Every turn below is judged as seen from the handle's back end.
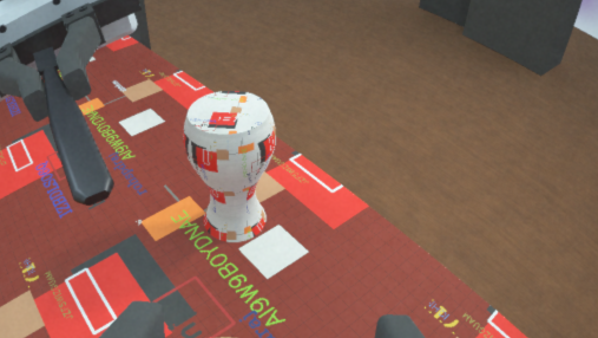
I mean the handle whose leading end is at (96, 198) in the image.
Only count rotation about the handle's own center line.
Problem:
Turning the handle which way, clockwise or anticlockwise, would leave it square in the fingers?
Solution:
Clockwise

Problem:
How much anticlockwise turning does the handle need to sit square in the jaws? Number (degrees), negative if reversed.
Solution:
-9
